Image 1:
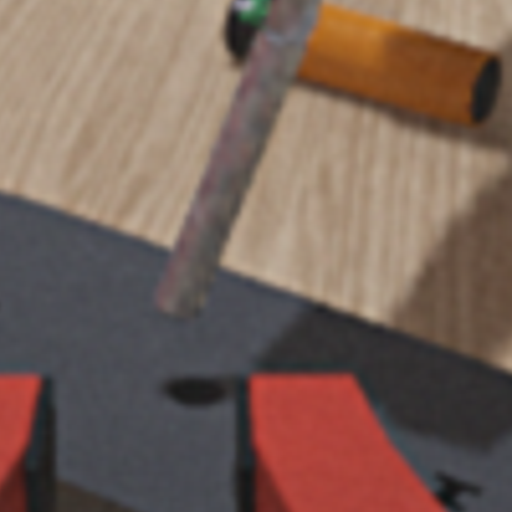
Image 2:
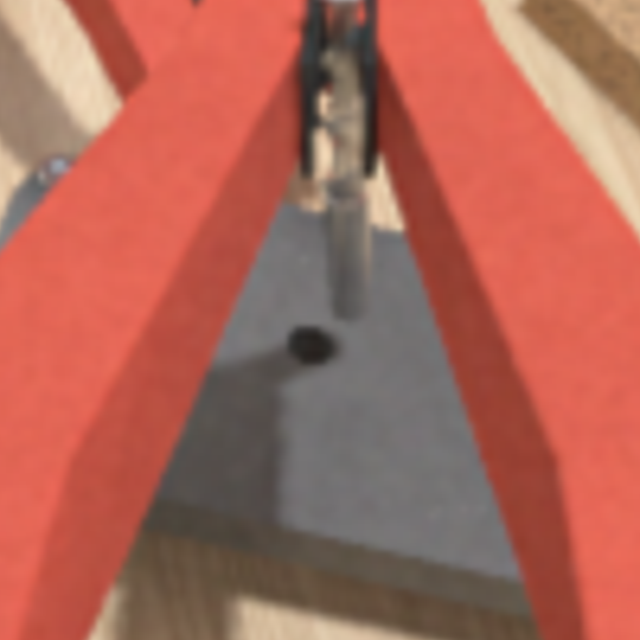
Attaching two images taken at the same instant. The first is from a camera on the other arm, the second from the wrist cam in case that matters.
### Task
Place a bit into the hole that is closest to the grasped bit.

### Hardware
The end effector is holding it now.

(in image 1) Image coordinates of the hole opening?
(195, 392)
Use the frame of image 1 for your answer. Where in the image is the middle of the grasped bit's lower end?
(174, 311)
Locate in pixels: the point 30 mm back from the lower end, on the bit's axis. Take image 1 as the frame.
(271, 67)
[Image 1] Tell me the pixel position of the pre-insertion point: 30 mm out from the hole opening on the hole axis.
(212, 153)
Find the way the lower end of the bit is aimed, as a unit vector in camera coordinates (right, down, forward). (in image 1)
[-0.35, 0.85, 0.39]
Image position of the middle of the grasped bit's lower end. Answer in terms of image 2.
(350, 304)
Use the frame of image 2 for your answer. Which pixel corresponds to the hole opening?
(311, 345)
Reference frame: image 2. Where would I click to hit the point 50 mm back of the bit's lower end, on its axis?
(342, 116)
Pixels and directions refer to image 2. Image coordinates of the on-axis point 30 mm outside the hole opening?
(356, 198)
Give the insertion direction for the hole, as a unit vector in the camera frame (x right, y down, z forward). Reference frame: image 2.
[-0.21, 0.70, 0.68]
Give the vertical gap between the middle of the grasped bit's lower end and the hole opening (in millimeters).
10 mm
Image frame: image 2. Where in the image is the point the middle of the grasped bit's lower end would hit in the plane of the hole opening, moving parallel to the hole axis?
(335, 348)
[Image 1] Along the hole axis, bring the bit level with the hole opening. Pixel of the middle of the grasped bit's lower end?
(169, 384)
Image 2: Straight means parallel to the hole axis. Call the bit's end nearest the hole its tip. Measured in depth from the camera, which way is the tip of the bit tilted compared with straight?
Away from the camera
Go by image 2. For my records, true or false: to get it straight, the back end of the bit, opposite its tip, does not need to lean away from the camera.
False
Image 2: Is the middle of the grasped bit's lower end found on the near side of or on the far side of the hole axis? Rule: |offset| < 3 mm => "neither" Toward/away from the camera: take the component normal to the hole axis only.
neither
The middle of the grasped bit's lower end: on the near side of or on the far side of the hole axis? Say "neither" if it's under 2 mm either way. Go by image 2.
neither
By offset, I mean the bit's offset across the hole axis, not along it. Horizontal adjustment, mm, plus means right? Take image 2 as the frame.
-3 mm
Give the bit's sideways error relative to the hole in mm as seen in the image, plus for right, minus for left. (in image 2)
+3 mm
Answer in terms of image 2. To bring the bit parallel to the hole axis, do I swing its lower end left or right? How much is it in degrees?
Left, 8°
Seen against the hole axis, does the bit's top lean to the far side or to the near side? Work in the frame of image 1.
Far side
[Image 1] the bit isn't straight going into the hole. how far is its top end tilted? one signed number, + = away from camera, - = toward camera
+9°
